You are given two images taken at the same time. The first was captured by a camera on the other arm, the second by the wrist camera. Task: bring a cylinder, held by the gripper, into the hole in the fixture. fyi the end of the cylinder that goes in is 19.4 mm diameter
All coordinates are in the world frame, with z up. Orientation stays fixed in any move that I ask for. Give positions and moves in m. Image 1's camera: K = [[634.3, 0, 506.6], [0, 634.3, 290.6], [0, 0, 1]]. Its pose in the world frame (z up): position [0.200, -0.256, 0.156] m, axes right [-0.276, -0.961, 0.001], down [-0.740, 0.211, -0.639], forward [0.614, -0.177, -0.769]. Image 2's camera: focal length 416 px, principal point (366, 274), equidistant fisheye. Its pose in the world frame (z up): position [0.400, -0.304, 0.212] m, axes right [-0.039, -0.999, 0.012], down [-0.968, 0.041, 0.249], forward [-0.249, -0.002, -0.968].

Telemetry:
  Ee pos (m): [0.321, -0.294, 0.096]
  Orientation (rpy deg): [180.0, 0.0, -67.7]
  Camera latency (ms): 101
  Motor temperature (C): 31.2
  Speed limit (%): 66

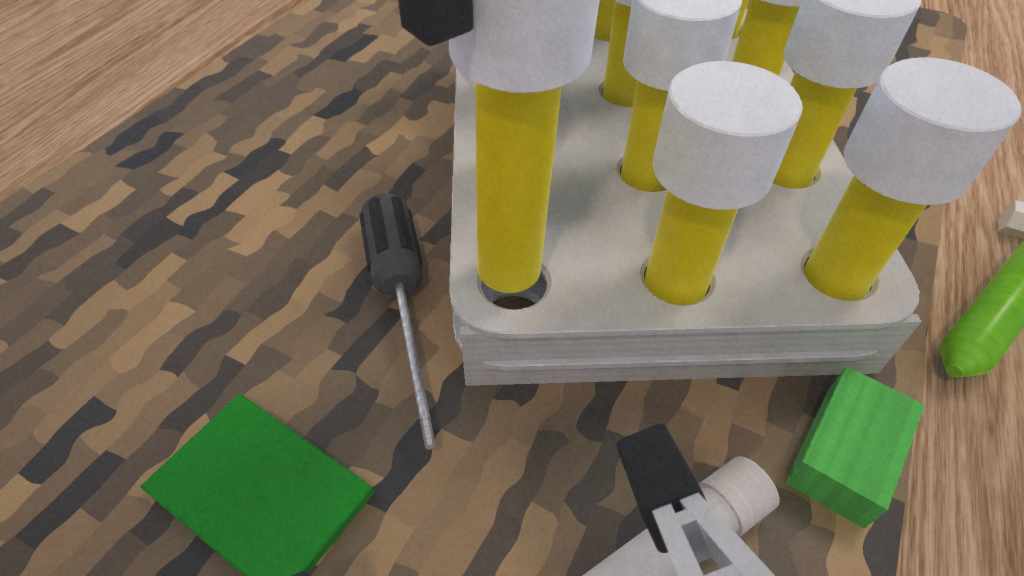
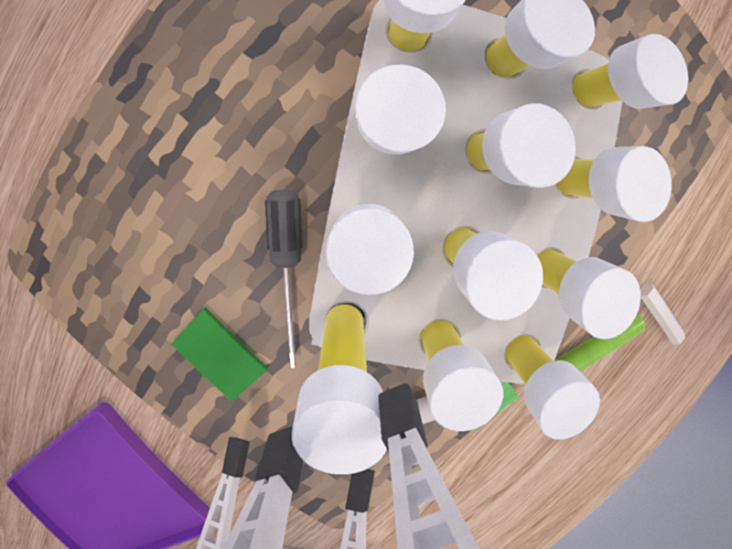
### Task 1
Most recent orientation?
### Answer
[180.0, 0.0, -67.7]
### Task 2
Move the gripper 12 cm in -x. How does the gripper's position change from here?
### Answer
[-0.120, 0.000, 0.000]
